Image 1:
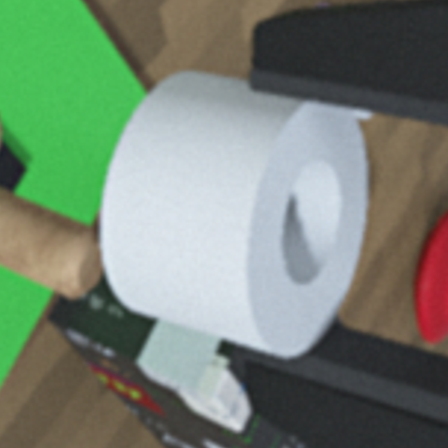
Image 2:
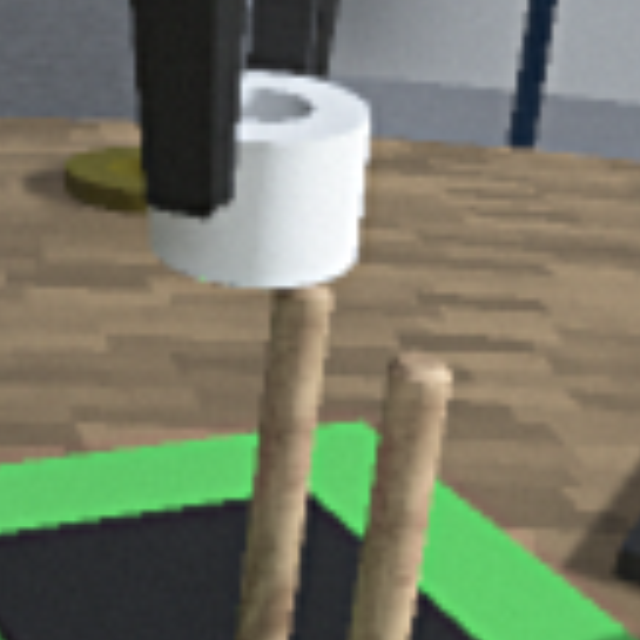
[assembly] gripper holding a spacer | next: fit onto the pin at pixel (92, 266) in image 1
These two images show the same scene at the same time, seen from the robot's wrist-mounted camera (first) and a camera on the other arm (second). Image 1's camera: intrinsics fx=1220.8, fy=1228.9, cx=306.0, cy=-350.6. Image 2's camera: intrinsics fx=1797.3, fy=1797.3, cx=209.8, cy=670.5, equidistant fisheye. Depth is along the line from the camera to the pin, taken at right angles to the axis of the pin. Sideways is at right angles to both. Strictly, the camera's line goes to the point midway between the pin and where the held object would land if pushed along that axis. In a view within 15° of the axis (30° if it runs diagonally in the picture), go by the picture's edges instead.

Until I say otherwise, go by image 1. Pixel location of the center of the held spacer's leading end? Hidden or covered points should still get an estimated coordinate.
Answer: [171, 188]
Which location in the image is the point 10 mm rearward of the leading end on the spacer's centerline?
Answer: [248, 206]
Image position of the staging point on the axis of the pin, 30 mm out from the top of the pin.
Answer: [331, 372]
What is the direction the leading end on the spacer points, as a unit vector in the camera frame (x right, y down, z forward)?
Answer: [-0.86, 0.03, 0.51]
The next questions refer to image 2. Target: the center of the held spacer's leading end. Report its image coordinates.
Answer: [252, 246]
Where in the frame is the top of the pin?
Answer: [304, 281]
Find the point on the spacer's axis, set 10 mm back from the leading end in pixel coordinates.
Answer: [257, 167]
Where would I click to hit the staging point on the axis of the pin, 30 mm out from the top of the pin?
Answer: [331, 44]
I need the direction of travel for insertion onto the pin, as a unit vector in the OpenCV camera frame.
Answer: [-0.09, 0.85, 0.52]
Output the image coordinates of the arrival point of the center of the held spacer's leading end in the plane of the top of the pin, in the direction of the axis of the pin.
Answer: [247, 295]
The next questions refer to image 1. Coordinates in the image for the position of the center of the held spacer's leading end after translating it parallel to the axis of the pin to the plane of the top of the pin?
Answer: [127, 171]
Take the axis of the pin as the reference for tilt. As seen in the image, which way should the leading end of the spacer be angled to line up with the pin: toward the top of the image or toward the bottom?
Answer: top
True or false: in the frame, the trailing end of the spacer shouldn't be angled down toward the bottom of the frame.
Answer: False
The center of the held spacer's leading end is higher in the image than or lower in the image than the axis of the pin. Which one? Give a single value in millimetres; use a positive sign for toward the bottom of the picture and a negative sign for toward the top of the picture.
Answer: -10.0
